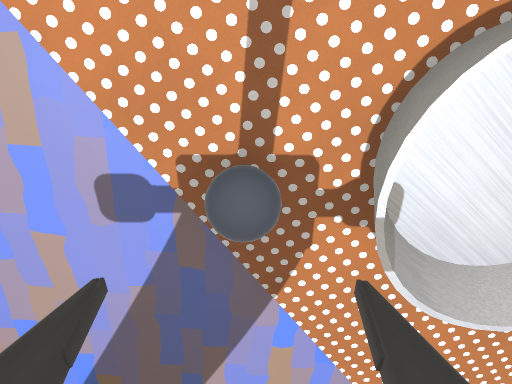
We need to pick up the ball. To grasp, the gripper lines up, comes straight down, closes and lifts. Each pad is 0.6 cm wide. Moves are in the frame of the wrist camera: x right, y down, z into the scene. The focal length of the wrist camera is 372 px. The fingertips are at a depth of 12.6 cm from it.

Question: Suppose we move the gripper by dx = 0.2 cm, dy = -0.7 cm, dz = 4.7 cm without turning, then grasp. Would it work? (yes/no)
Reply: no

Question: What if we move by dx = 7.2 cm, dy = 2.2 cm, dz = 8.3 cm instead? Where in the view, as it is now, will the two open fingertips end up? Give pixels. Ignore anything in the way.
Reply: [293, 286] and [443, 287]

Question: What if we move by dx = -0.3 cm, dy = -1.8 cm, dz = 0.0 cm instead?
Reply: [97, 231] and [345, 233]

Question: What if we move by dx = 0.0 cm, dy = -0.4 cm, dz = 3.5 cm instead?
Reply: [138, 254] and [333, 255]

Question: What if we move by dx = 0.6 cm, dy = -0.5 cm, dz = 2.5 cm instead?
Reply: [145, 257] and [352, 258]

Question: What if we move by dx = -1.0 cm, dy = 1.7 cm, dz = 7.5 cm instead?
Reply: [143, 281] and [299, 283]

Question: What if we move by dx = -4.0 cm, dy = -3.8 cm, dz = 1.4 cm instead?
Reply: [15, 174] and [239, 175]

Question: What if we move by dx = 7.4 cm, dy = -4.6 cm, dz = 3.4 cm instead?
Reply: [309, 157] and [505, 158]
